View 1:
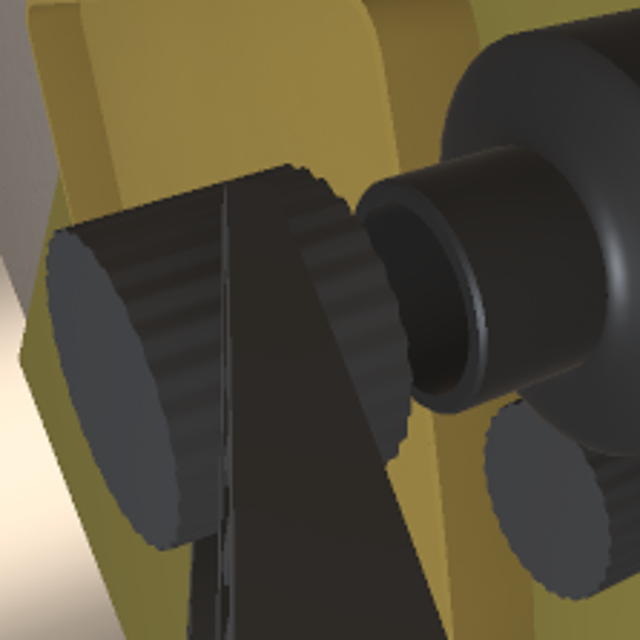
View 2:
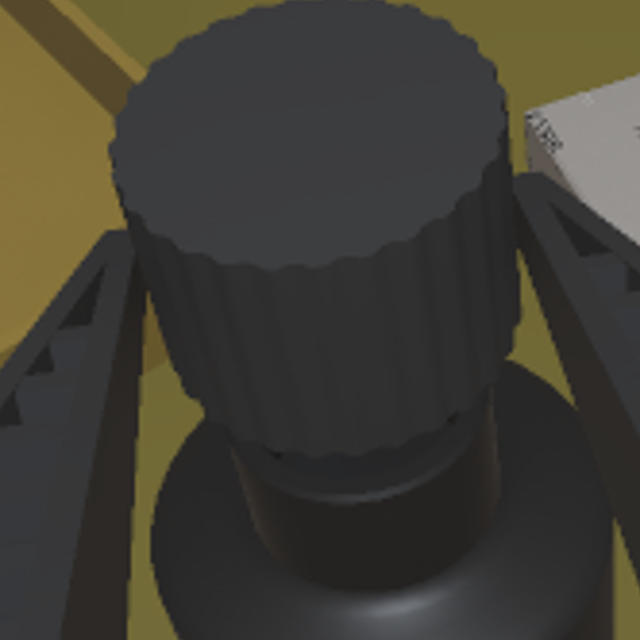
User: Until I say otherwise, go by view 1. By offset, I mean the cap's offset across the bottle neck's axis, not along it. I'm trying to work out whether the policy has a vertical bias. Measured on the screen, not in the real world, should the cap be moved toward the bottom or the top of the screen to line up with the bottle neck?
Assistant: Bottom
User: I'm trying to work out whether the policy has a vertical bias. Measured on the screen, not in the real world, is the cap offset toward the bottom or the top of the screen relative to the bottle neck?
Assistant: Top
